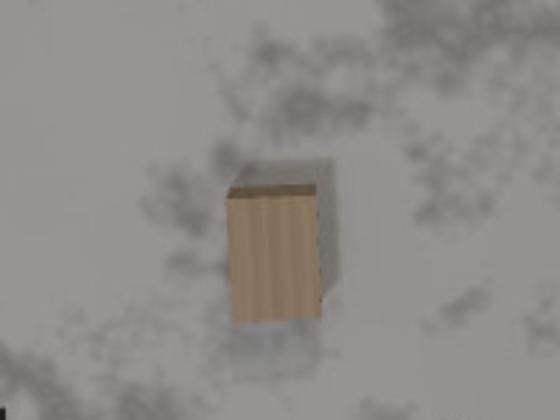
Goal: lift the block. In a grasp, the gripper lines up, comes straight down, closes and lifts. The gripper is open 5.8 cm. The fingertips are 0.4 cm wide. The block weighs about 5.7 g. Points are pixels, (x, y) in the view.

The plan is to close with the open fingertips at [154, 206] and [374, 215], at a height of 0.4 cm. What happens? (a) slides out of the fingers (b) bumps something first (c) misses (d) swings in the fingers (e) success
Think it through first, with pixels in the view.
Way in: clear.
The fingers overlap it by 0.9 cm from their tips.
Width at the pads: 2.3 cm
Once gripped, the pads press on it about 5° from head-on.
Weight: about 5.7 g
Center of mass: [274, 251], 1.0 cm horizontally from the middle of where it's gripped
The pads can hold that.
Answer: e
